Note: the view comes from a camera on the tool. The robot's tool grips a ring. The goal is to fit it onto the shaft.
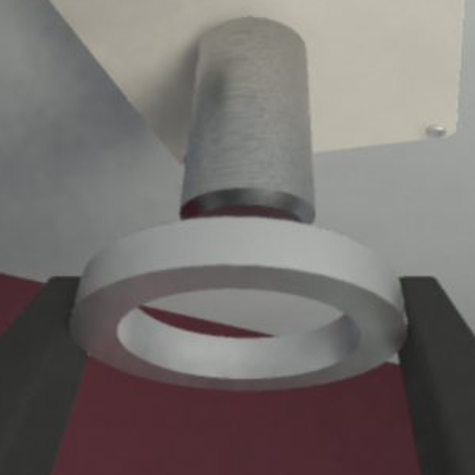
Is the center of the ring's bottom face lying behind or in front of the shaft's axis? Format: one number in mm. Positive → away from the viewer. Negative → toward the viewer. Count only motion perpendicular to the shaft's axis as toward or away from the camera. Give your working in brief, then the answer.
Leading end at [242, 296], shaft at [247, 228]
Gap along the axis ≈ 12.7 mm
Pushed straight on, it lands at [245, 215]
Its miss has a component of 12.8 px toward the viewer
Scale that way ≈ 2.25 px/mm
Offset = 12.8 / 2.25 = 5.7 mm
So: -5.7
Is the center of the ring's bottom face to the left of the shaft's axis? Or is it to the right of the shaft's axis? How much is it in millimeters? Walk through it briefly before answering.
Leading end at [242, 296], shaft at [247, 228]
Gap along the axis ≈ 12.7 mm
Pushed straight on, it lands at [245, 215]
Its miss has a component of 2.5 px to the left
Scale that way ≈ 5.84 px/mm
Offset = 2.5 / 5.84 = 0.4 mm
So: 0.4 mm left
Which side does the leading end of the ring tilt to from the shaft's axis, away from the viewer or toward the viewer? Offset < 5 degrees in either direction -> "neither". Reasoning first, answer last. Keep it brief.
If it were straight, the ring would be seen about 76° from end-on
It's seen about 68° from end-on
Its back end leans 76 - 68 = 8° toward the viewer, so its leading end points away from the viewer
So: away
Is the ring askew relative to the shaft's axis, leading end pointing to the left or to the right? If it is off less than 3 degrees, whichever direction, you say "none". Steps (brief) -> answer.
Leading end at [242, 296]
10 mm back along its center line: [238, 371]
If it were straight, that would be at [240, 373]
The difference has a component of 1.6 px to the left
At about 7.23 px/mm, that's 1.6 / 7.23 = 0.2 mm
Its back end leans asin(0.2 / 10) = 1° that way, so its leading end points to the right
So: none
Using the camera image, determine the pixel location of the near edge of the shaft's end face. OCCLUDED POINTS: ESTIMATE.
[248, 204]
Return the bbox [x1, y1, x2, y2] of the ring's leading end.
[82, 215, 399, 351]
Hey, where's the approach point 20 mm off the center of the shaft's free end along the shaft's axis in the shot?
[243, 359]
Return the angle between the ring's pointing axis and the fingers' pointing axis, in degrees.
17
